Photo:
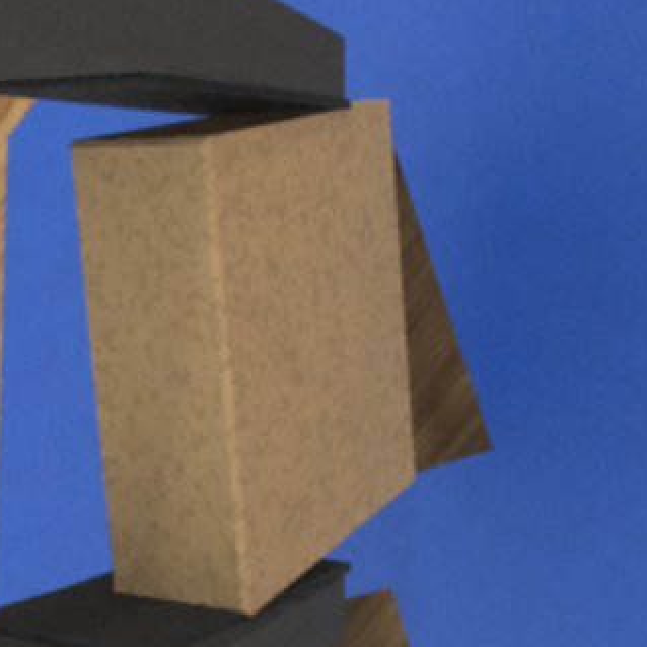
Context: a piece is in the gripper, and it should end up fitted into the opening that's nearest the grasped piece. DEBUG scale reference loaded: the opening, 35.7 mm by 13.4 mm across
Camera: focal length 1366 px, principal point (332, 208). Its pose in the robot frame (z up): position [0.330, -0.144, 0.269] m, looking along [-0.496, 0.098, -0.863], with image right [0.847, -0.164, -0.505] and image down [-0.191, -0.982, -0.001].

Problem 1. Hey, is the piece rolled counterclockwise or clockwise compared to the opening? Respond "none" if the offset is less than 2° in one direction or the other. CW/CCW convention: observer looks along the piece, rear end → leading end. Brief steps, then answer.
Across its leading end, its midline runs from (330, 107) to (357, 467)
Matched to the opening, that would run from (275, 121) to (414, 461)
So it's rolled about 20° clockwise
So: Clockwise

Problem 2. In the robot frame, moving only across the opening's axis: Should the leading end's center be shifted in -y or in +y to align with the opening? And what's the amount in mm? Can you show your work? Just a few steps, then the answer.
Move down in the image ≈ 0.7 mm, along [-0.07, -1.00, 0.00]
Move away from the camera ≈ 4.0 mm, along [-1.00, 0.07, 0.00]
y: 0.7 × -1.0 + 4.0 × 0.07 = -0.4 mm
So: 0.4 mm -y

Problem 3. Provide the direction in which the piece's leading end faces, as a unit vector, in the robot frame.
[-0.02, 0.16, -0.99]

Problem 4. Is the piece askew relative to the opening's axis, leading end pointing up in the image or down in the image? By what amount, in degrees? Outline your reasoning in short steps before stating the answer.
Leading end at (344, 290)
30 mm back along its center line: (157, 378)
If it were straight, that would be at (134, 312)
The difference has a component of 68.6 px down in the image
At about 14.13 px/mm, that's 68.6 / 14.13 = 4.9 mm
Its rear end leans asin(4.9 / 30) = 9° that way, so its leading end points up in the image
So: 9° up

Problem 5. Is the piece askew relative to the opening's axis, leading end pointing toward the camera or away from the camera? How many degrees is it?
2° away

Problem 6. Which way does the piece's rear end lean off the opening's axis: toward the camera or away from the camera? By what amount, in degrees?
2° toward

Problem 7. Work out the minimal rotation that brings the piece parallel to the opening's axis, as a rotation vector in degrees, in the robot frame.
[-9, -1, 0]

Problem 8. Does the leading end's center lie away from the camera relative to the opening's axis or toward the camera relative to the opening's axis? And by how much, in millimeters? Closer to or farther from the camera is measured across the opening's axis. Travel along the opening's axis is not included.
4.0 mm toward

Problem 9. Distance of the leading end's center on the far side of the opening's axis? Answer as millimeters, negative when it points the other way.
-4.0

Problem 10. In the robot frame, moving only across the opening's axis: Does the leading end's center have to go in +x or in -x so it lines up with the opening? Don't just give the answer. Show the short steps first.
Move down in the image ≈ 0.7 mm, along [-0.07, -1.00, 0.00]
Move away from the camera ≈ 4.0 mm, along [-1.00, 0.07, 0.00]
x: 0.7 × -0.07 + 4.0 × -1.0 = -4.0 mm
So: -x

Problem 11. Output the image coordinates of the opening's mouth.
(378, 294)

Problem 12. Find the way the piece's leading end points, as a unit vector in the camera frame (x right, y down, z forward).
[0.45, -0.15, 0.88]

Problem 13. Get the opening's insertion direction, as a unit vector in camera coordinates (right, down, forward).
[0.51, 0.00, 0.86]

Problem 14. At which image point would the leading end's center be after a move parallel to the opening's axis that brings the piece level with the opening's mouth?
(413, 283)

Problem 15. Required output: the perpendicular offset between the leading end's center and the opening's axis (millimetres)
4.1
